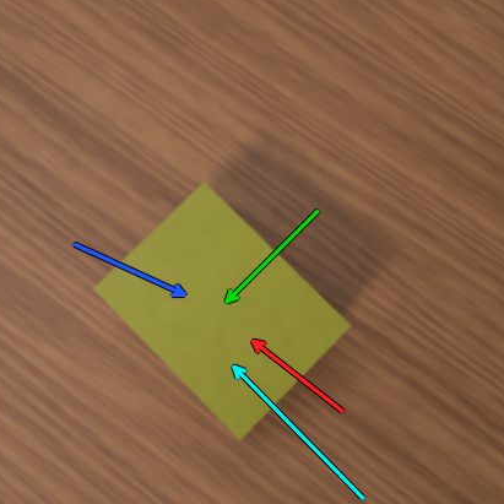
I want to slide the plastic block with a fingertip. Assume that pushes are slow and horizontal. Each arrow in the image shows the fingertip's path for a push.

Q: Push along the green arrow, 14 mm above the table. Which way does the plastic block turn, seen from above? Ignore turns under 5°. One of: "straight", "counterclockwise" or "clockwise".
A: straight
